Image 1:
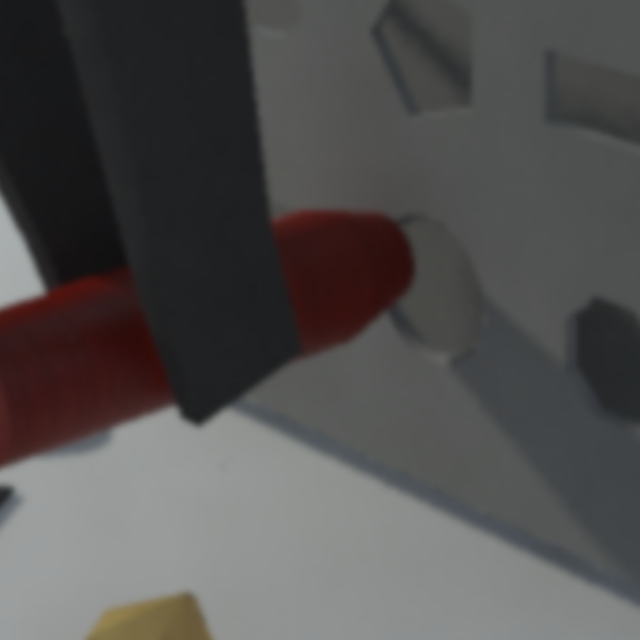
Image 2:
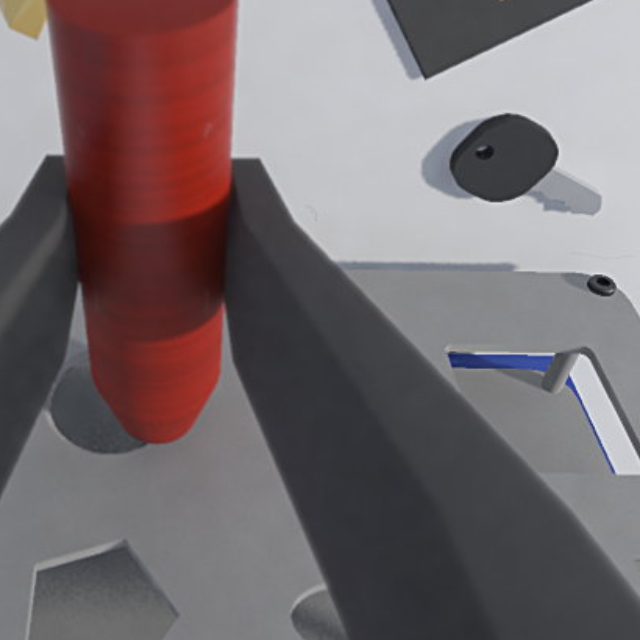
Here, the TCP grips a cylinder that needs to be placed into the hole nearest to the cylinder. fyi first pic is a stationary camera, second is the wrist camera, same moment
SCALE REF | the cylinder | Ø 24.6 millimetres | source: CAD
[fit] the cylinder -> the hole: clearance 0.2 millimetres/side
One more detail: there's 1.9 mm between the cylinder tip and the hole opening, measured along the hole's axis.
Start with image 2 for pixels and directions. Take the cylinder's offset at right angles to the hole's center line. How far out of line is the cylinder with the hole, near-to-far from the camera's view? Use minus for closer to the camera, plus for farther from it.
-4.6 mm
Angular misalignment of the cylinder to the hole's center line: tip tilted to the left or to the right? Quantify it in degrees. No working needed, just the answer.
2 deg right
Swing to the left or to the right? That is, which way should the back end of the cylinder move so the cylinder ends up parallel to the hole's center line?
Right
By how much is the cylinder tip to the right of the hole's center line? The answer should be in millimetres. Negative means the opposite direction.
9.6
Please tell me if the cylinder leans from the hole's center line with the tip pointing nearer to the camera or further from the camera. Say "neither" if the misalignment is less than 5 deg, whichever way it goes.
neither
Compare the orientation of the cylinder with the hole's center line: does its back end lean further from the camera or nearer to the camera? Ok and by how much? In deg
2 deg nearer
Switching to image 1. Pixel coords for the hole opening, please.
(429, 290)
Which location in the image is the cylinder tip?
(383, 256)
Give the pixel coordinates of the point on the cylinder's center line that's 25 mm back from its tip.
(277, 292)
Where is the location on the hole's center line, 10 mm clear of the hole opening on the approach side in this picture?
(387, 306)
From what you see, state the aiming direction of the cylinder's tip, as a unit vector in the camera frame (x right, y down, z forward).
[0.77, -0.30, 0.56]
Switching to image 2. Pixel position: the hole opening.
(109, 397)
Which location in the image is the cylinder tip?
(157, 409)
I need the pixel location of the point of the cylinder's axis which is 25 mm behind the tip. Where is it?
(154, 328)
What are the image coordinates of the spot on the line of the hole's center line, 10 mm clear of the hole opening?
(108, 366)
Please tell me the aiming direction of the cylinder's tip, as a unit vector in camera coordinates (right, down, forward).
[0.04, 0.74, 0.68]
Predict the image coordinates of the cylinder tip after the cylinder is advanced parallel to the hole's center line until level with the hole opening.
(157, 415)
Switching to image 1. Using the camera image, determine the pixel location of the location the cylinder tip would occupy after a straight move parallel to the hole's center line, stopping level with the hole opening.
(391, 253)
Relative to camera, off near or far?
Far
